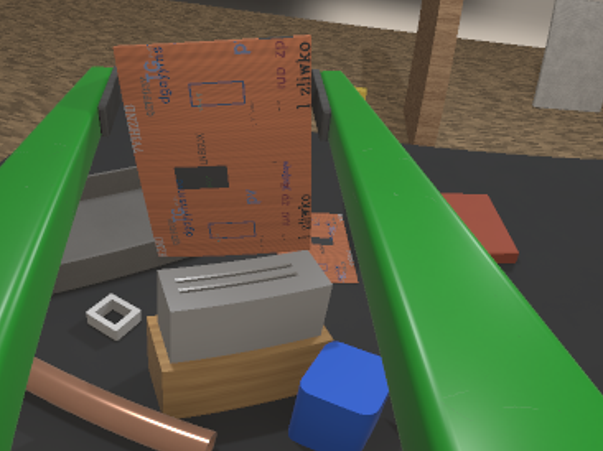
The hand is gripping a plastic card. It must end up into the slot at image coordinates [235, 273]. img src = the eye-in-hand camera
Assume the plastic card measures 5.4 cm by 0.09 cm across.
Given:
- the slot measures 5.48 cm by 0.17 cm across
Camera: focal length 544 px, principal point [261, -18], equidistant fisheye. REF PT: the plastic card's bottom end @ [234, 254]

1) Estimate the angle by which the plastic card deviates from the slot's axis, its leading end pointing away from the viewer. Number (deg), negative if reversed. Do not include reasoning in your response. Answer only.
11
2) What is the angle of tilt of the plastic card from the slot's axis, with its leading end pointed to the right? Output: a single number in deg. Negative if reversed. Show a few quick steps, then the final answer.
Leading end at [234, 254]
50 mm back along its center line: [221, 147]
If it were straight, that would be at [246, 132]
The difference has a component of 22.1 px to the left
At about 3.26 px/mm, that's 22.1 / 3.26 = 6.8 mm
Its back end leans asin(6.8 / 50) = 8° that way, so its leading end points to the right
Answer: 8
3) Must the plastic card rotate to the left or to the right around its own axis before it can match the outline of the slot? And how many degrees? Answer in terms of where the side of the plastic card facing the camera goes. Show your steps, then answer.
Across its leading end, its midline runs from [162, 256] to [306, 249]
Matched to the slot, that would run from [164, 272] to [301, 234]
So it's rolled about 17° to the left
Answer: right, 17 degrees
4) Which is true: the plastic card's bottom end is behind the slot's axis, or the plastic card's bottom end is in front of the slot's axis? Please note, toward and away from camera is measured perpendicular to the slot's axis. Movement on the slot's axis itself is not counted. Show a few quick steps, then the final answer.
Leading end at [234, 254], slot at [235, 273]
Gap along the axis ≈ 45.3 mm
Pushed straight in, it lands at [226, 336]
Its miss has a component of 63.6 px toward the viewer
Scale that way ≈ 1.54 px/mm
Offset = 63.6 / 1.54 = 41.3 mm
Answer: in front
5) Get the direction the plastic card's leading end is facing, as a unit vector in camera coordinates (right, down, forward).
[0.05, 0.93, 0.35]
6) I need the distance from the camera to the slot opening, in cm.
26.1 cm
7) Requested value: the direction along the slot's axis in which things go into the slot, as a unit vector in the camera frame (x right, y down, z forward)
[-0.09, 0.98, 0.18]
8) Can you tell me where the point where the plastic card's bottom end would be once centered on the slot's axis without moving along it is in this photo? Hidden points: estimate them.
[243, 194]
